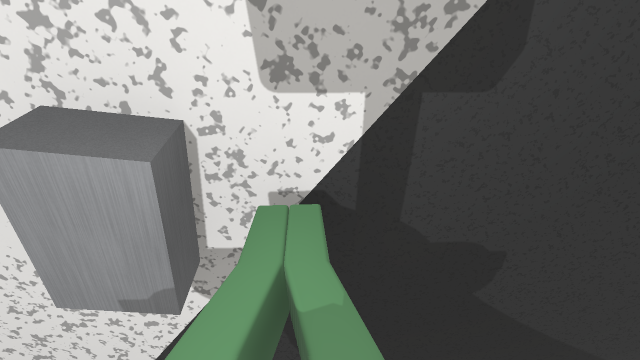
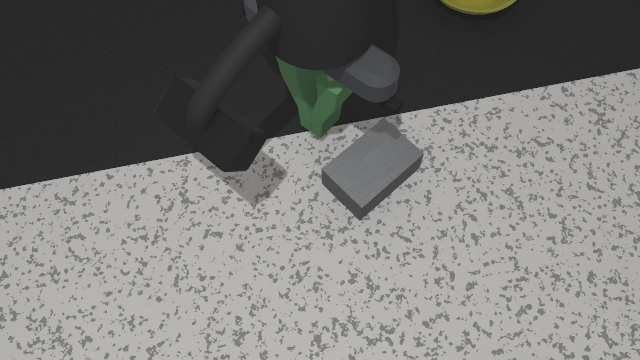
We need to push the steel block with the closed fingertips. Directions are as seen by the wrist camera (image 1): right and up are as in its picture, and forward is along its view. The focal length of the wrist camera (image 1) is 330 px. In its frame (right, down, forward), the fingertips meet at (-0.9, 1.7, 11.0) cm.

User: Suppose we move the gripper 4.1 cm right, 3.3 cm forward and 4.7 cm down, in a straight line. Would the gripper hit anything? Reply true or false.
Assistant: false

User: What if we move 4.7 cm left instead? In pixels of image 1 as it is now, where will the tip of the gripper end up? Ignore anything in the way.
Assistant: (150, 232)

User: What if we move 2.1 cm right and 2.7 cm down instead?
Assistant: (354, 313)

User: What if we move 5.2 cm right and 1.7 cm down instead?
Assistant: (449, 283)
